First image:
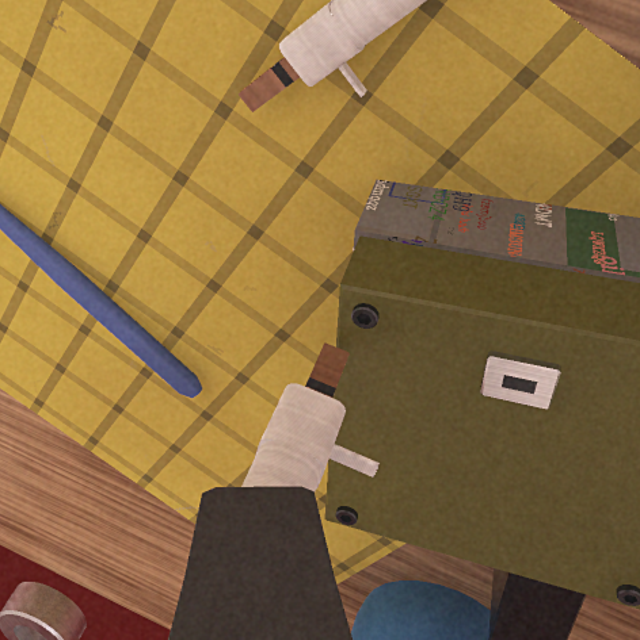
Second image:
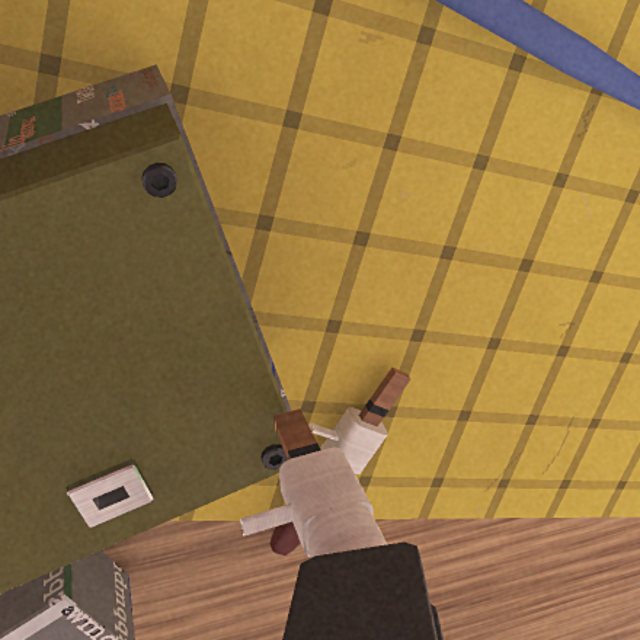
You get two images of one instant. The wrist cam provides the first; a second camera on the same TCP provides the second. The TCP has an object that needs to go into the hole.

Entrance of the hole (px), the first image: (519, 384)
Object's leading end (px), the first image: (335, 351)
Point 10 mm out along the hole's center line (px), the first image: (517, 423)
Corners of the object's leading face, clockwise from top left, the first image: (324, 342), (350, 352), (346, 361), (321, 351)
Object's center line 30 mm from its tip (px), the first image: (288, 465)
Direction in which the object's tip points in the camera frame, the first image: [0.35, -0.51, 0.79]
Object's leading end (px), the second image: (287, 417)
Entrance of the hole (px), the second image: (111, 498)
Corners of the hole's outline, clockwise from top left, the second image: (91, 498), (123, 485), (130, 497), (99, 510)
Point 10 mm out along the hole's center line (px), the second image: (114, 538)
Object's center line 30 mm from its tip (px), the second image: (339, 530)
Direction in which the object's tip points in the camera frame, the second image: [-0.36, -0.44, 0.82]
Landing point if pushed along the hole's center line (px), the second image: (286, 416)
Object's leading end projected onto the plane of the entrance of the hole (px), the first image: (335, 351)
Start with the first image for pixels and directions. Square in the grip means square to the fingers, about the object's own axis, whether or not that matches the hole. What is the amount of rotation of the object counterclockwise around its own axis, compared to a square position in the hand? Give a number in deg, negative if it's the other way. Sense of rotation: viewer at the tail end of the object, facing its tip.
-11.9
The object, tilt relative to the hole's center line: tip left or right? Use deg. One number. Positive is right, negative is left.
1.4
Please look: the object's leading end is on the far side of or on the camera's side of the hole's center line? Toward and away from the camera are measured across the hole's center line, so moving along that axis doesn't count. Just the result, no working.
Far side
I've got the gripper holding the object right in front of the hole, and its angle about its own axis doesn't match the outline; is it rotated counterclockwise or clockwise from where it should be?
It's rotated 11.9° clockwise from where it should be.
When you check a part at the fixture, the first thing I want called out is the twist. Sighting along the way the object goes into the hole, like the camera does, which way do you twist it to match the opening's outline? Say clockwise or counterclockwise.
counterclockwise
